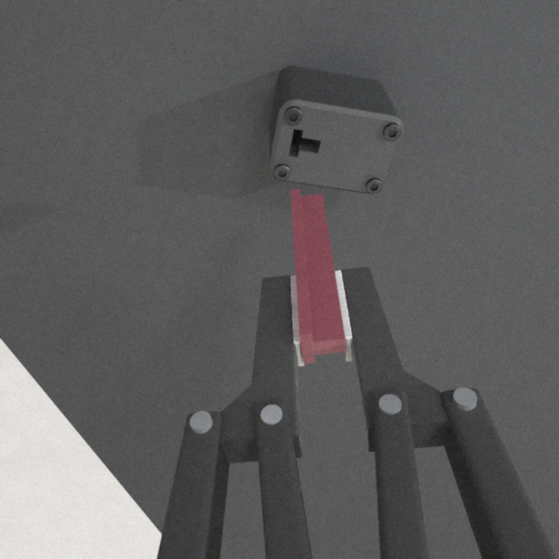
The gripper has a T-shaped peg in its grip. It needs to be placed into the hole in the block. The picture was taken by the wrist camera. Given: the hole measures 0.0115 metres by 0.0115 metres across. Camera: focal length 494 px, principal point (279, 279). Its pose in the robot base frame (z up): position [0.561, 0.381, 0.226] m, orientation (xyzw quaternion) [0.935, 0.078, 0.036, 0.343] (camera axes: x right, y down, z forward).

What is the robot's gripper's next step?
Roll the T-shaped peg 17° clockwise, as seen from its back end. Shift the T-shaped peg 1.5 mm to the right and 4.2 mm nearer to the camera. Then slide it straight in.
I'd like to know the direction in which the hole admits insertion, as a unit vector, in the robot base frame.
[0.00, 0.00, -1.00]
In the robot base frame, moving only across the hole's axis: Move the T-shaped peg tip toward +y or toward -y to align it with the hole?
+y
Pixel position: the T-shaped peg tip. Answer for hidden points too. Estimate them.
(307, 201)
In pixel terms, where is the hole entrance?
(305, 144)
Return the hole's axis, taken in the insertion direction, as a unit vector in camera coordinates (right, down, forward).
[-0.01, -0.65, 0.76]
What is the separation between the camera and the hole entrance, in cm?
20.4 cm
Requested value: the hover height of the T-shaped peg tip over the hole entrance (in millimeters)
35.3 mm
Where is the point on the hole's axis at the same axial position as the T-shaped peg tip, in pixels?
(310, 190)
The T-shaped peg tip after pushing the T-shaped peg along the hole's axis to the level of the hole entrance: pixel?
(302, 155)
